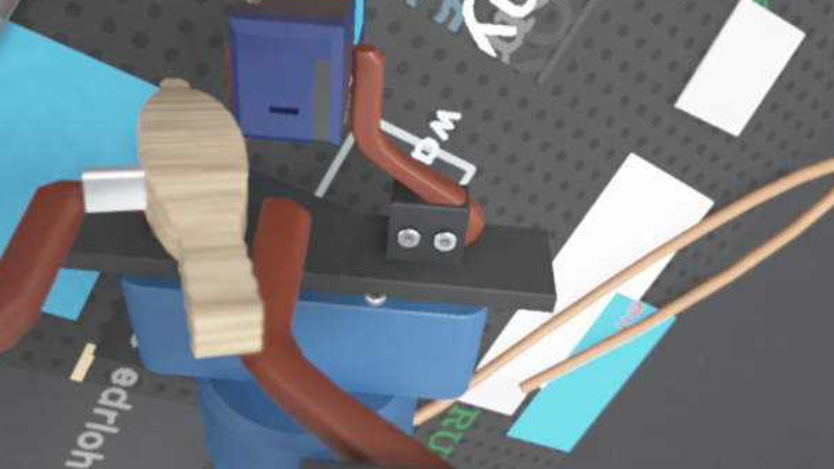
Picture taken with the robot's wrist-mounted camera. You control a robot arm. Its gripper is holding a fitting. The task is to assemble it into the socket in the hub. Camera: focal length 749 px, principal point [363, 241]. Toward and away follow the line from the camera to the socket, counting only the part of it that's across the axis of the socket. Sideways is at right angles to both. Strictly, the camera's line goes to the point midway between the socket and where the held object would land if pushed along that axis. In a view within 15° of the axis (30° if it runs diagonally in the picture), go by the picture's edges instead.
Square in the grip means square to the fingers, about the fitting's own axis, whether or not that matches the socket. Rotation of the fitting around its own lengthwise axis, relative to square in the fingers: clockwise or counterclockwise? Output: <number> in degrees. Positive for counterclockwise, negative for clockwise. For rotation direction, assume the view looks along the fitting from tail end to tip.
-4

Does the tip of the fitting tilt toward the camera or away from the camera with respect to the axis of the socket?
away

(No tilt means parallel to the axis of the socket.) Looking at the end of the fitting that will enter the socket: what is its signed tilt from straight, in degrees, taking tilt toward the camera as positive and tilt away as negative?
-11°

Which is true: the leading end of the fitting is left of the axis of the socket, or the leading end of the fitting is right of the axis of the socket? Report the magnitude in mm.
left, 18 mm

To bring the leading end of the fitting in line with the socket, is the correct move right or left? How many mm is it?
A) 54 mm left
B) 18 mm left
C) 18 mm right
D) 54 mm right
C

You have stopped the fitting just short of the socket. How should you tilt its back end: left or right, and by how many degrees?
Left, 18°

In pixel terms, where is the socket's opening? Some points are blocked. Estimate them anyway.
[284, 110]

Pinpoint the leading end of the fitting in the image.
[173, 79]

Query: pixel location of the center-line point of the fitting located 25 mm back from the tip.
[188, 152]

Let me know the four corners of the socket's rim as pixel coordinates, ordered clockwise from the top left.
[269, 106], [298, 108], [298, 115], [269, 112]

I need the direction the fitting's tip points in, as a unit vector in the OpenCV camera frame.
[-0.28, -0.56, 0.78]

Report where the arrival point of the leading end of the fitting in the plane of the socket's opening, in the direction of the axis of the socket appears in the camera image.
[176, 75]
